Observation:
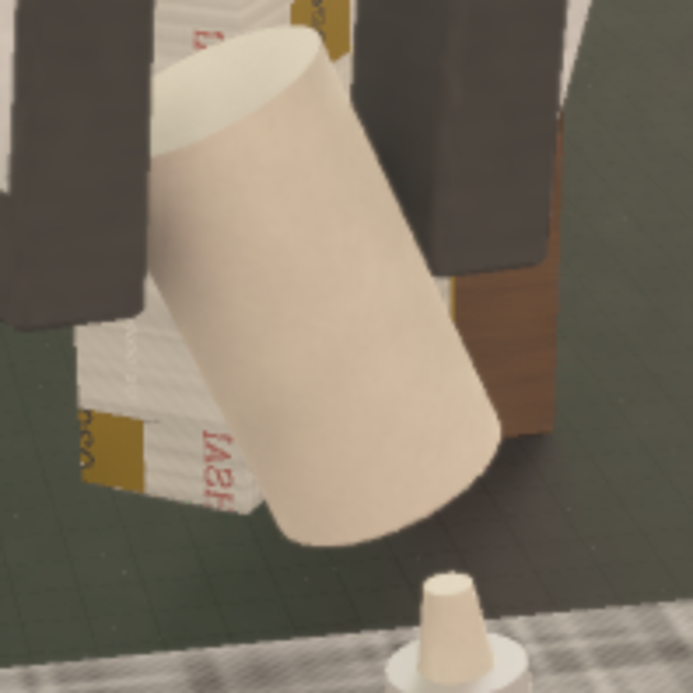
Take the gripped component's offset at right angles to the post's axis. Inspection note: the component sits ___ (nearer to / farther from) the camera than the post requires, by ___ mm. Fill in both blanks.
Nearer to, 2.6 mm
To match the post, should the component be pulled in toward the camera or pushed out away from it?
Pushed out
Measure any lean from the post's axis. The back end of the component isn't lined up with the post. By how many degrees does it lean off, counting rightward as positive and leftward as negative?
-18°
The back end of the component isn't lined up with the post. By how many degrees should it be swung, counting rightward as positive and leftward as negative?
+18°
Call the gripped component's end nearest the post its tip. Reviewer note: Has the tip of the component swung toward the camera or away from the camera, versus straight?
The tip has swung 2° away from the camera.
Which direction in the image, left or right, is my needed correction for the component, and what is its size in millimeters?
Right, 3.1 mm
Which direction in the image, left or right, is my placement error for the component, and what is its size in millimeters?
Left, 3.1 mm
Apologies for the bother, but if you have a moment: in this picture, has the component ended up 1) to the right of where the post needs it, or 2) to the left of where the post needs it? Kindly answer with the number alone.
2
